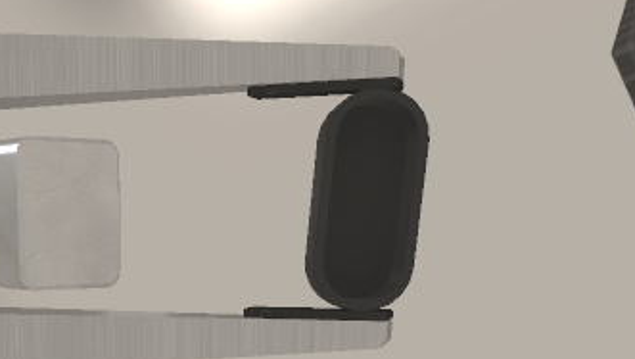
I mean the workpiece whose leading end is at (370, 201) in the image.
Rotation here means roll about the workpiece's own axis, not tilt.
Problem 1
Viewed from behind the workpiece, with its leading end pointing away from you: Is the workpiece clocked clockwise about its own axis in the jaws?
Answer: no
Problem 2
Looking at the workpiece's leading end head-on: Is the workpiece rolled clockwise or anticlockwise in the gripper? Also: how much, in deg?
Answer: 4° clockwise
